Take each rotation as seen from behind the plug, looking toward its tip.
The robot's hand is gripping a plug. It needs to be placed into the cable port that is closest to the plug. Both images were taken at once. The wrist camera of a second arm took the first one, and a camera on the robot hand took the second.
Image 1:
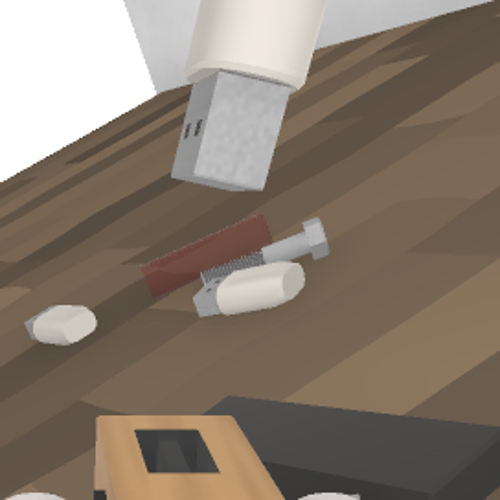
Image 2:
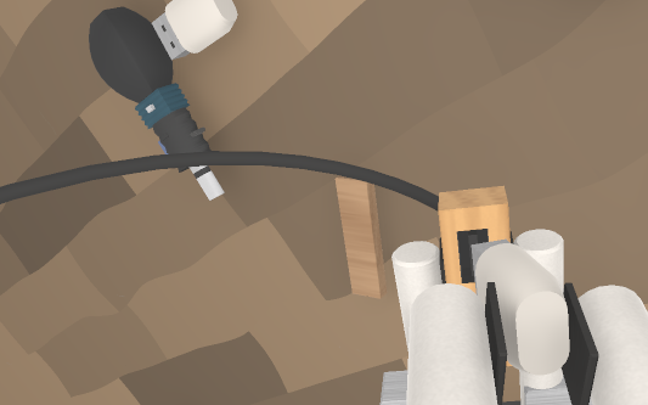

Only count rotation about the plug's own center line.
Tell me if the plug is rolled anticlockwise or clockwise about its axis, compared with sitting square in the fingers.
anticlockwise
